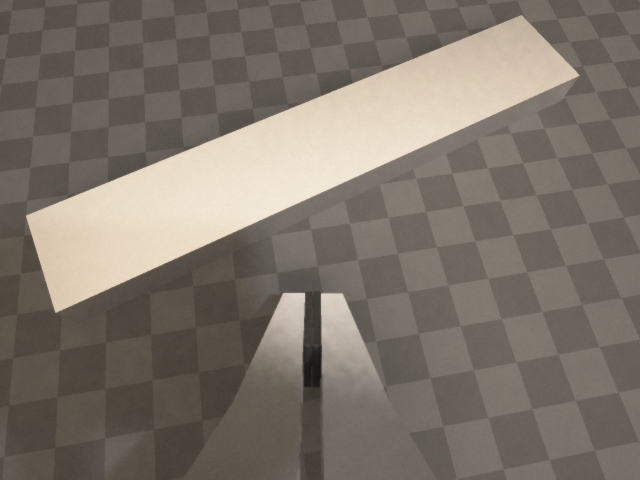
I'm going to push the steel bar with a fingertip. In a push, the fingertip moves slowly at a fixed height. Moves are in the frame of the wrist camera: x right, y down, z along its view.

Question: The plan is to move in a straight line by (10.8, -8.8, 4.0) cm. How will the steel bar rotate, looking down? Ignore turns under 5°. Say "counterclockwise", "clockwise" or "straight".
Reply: straight
